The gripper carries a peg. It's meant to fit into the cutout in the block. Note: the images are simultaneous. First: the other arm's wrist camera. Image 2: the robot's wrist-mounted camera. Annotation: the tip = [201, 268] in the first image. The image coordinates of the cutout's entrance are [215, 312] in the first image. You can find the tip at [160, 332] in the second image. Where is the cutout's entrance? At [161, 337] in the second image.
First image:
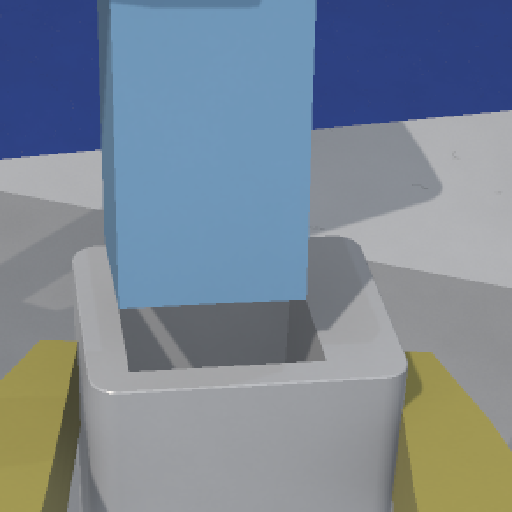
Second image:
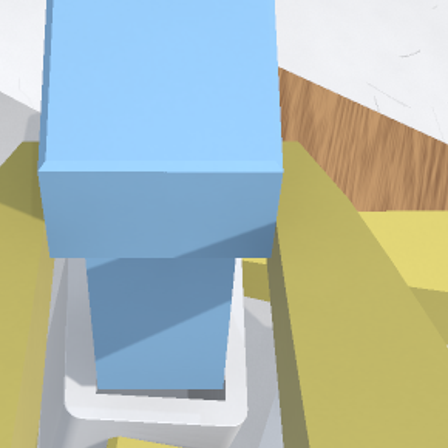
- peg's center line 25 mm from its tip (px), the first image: [201, 62]
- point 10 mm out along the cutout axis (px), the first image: [217, 241]
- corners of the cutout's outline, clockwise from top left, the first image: [111, 267], [292, 259], [326, 360], [129, 371]
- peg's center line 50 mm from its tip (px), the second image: [160, 186]
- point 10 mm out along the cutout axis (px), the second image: [170, 313]
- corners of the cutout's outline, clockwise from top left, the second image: [98, 276], [222, 284], [225, 400], [96, 393]
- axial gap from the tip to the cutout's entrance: 5.7 mm
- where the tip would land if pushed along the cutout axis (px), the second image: [155, 345]
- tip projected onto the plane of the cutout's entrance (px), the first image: [200, 308]
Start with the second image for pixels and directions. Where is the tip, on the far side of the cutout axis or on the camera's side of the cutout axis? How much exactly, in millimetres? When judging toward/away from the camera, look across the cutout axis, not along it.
camera's side, 1.9 mm
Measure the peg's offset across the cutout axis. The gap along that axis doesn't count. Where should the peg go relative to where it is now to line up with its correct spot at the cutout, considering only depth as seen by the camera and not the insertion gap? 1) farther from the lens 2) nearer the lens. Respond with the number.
1
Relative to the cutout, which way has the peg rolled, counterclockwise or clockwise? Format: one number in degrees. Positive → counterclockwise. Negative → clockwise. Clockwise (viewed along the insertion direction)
0
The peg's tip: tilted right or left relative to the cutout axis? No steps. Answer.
right
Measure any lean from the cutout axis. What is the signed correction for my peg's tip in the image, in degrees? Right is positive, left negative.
-9°
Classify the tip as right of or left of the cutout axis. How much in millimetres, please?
left, 0.4 mm
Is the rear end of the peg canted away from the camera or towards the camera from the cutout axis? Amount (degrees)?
towards, 3°
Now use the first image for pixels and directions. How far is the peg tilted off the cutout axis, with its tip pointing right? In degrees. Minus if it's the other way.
1
